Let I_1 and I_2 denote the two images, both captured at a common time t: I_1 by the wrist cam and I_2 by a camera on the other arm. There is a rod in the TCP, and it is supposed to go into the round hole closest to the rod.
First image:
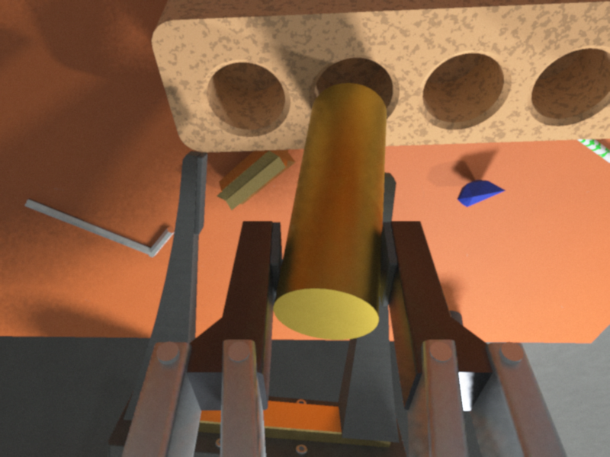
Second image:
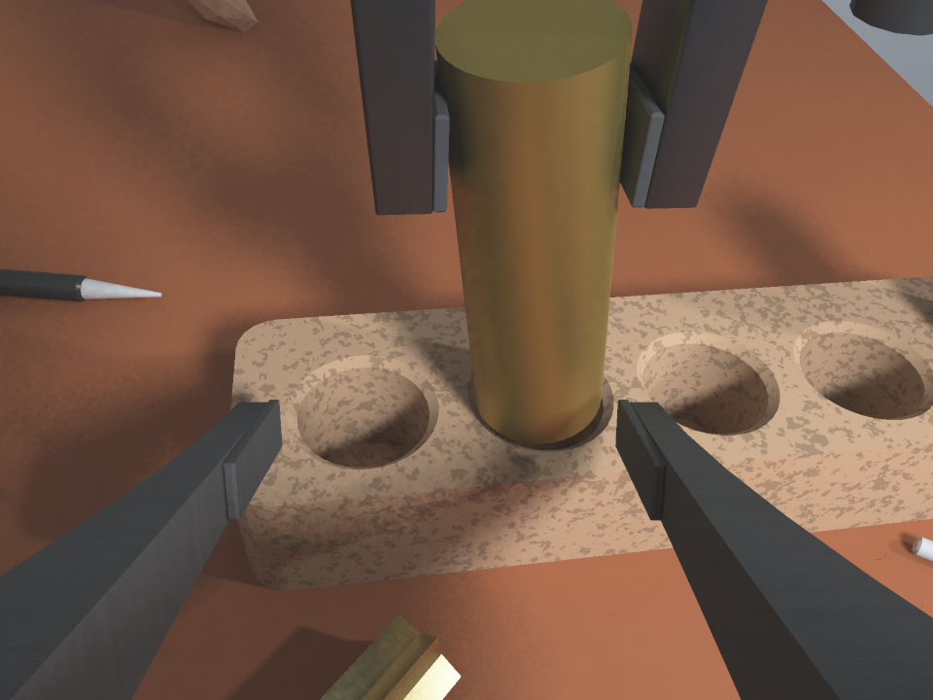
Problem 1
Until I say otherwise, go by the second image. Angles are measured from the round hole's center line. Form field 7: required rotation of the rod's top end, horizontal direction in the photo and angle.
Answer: Right, 6°
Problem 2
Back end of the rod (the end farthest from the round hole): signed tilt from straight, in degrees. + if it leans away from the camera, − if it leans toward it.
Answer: -6°
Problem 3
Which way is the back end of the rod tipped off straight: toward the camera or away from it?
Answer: The back end is tipped toward the camera.
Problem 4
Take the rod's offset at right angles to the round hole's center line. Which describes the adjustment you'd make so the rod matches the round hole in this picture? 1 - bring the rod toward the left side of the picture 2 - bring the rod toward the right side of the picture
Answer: 2
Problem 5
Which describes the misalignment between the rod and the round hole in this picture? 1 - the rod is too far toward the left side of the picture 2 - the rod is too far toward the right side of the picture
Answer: 1
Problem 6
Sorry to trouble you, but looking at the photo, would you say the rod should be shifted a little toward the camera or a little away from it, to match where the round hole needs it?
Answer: away
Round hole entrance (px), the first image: x=354, y=97
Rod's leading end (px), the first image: x=348, y=115
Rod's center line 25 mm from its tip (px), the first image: x=343, y=163
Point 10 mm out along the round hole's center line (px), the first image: x=355, y=113
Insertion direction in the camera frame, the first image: [0.00, -0.74, 0.67]
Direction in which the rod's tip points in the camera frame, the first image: [0.13, -0.78, 0.61]
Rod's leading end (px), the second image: x=537, y=391
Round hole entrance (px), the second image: x=540, y=394
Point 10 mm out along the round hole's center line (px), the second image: x=545, y=362
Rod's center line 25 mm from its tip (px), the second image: x=536, y=311
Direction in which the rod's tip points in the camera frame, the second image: [0.08, 0.65, 0.75]
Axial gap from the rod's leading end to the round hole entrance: 5.4 mm
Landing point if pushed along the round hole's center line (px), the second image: x=535, y=408
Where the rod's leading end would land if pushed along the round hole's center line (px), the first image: x=347, y=106
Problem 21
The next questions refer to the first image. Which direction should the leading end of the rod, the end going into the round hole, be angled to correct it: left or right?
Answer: left
